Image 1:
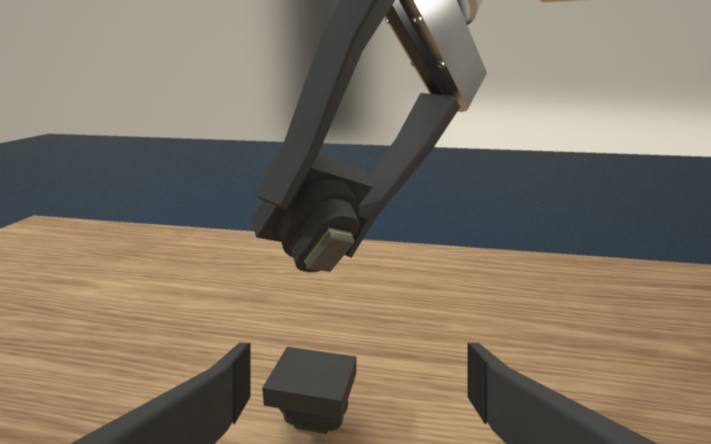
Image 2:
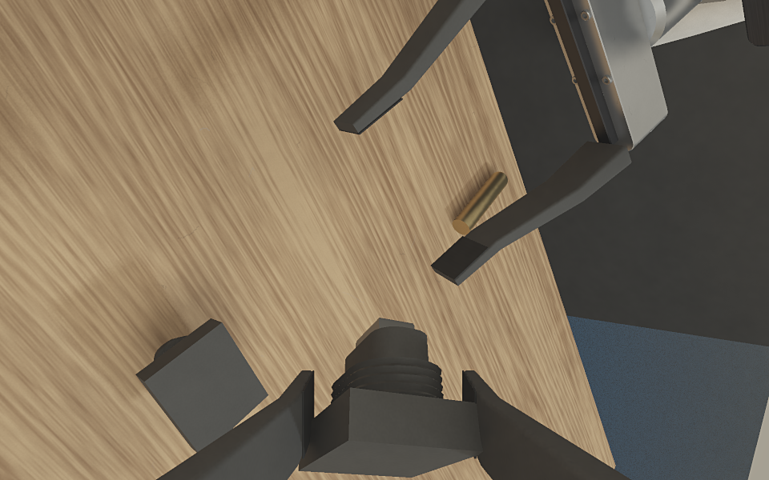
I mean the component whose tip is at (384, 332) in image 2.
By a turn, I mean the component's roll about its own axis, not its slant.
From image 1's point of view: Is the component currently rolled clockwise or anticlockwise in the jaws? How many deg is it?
anticlockwise, 23°
